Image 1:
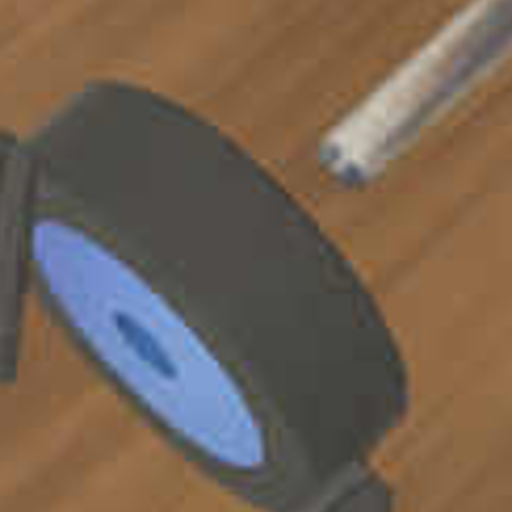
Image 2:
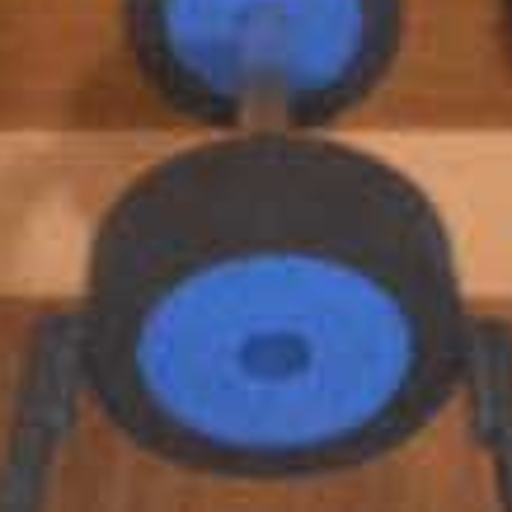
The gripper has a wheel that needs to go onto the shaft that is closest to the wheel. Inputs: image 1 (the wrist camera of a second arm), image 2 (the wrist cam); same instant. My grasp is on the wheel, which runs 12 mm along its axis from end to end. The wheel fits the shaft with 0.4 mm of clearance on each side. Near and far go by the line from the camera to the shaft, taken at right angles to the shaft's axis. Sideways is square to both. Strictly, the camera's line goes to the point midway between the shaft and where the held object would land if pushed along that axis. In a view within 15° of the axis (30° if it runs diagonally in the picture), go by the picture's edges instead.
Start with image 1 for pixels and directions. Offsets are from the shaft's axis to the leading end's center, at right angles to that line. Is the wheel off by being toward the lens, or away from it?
Toward the lens, 4 mm.
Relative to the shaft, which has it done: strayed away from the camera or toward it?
toward
